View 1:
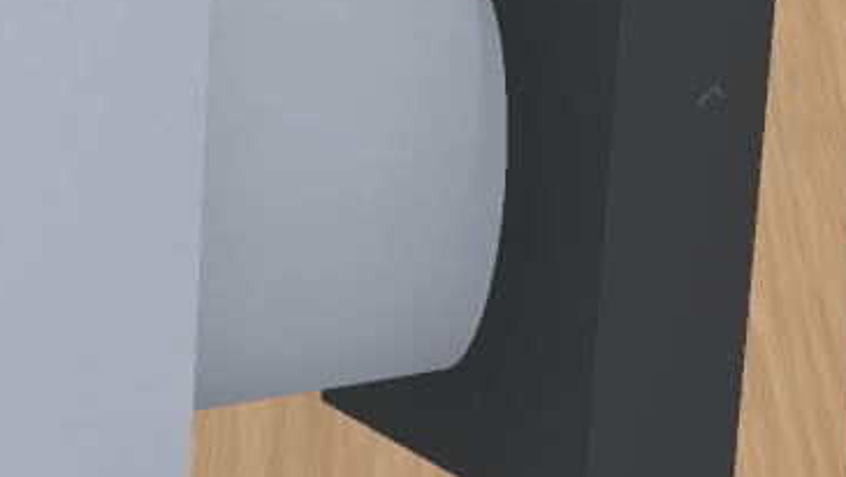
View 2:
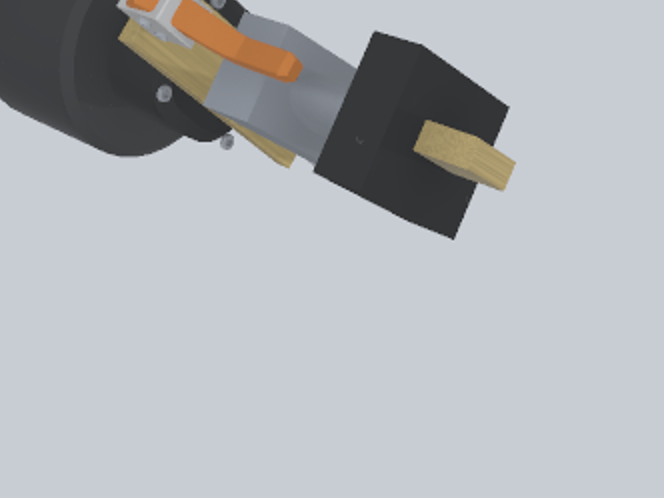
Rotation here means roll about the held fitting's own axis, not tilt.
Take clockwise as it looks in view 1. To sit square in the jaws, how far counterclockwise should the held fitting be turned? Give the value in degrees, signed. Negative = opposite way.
+7
